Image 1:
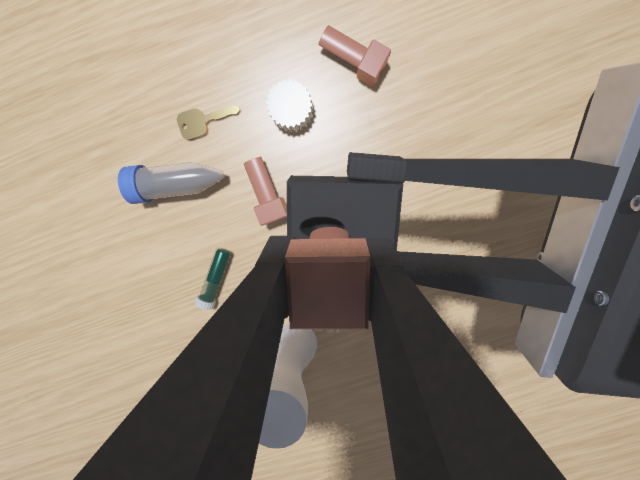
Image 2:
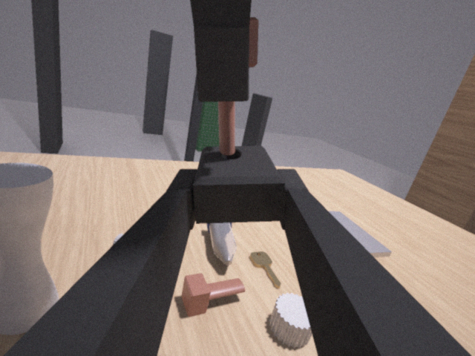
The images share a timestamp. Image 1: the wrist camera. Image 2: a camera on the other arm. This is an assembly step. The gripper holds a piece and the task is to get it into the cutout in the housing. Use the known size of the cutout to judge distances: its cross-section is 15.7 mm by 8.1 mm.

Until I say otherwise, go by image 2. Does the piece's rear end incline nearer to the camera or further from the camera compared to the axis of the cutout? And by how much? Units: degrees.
0°

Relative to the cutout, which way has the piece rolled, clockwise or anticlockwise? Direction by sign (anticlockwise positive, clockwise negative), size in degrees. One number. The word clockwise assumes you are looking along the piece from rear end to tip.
3

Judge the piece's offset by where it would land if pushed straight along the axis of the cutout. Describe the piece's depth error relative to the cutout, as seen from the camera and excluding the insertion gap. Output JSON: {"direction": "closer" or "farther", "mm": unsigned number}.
{"direction": "closer", "mm": 3}

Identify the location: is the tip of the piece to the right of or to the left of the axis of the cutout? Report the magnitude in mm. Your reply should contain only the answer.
Left, 2 mm

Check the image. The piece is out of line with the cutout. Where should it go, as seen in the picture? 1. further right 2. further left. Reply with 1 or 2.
1
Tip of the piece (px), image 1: (329, 234)
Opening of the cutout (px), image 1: (322, 228)
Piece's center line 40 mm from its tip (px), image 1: (328, 286)
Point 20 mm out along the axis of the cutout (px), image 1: (320, 248)
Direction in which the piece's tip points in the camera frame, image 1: [0.03, -0.33, 0.94]
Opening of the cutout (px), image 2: (231, 153)
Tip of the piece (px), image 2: (227, 150)
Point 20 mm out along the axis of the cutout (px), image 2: (230, 103)
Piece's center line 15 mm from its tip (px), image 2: (226, 112)
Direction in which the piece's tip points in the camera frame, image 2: [0.00, 0.93, 0.38]
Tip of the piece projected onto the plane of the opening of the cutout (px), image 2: (227, 155)
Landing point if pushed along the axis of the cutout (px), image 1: (329, 233)
